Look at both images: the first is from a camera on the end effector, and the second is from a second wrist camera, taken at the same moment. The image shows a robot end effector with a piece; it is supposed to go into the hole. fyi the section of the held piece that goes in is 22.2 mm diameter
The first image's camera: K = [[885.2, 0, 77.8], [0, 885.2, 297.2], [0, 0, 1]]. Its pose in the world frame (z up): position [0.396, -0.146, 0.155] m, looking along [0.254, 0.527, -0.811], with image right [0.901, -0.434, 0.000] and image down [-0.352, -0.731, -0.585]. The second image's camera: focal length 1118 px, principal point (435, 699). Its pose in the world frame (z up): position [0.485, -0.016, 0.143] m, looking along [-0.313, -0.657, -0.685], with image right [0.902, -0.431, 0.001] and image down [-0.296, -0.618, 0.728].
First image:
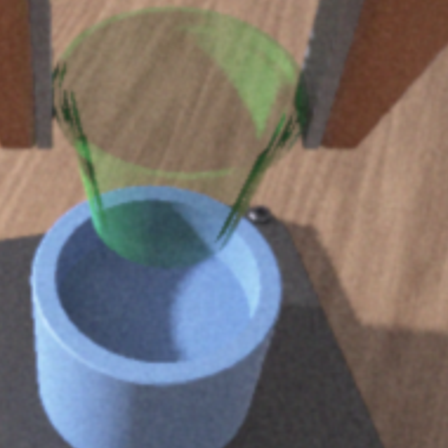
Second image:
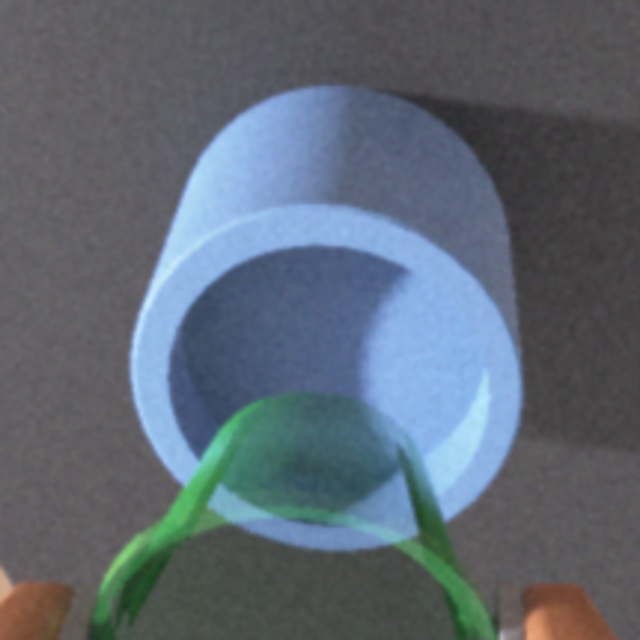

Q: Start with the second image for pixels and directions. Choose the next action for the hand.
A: It's lined up and straight, so guide it straight in.
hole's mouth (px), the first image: (156, 275)
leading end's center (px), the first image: (164, 211)
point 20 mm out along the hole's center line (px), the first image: (166, 194)
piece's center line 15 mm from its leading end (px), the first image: (173, 139)
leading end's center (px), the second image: (318, 491)
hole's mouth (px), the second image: (329, 400)
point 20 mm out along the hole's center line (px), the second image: (315, 514)
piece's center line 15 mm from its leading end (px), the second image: (306, 592)
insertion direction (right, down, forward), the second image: [0.00, -0.73, 0.69]
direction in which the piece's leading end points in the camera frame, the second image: [0.00, -0.73, 0.69]
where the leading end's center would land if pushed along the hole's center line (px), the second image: (329, 400)
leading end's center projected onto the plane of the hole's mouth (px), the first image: (156, 275)
